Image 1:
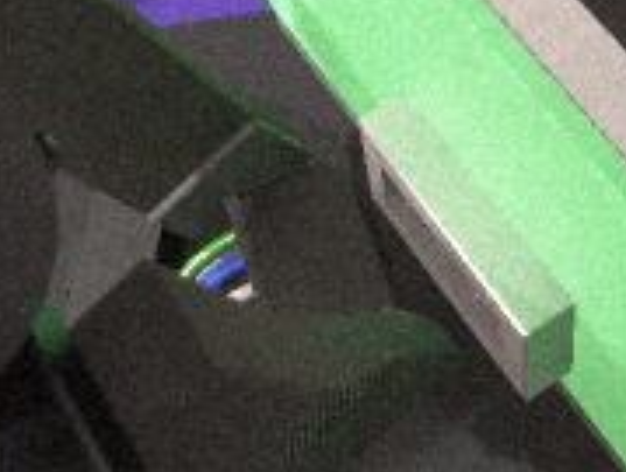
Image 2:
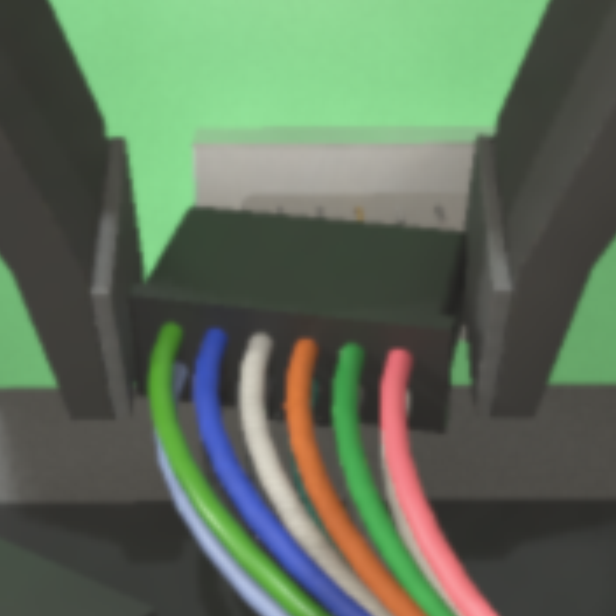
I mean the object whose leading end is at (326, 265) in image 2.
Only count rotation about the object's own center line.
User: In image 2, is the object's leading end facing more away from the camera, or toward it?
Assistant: Away
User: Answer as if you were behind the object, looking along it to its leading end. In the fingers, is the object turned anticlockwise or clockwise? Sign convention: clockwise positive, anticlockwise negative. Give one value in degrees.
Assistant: -2
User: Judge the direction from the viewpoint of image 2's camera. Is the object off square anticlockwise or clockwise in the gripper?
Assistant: Anticlockwise
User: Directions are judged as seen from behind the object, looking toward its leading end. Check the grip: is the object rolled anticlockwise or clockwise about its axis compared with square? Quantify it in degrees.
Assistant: 2 degrees anticlockwise
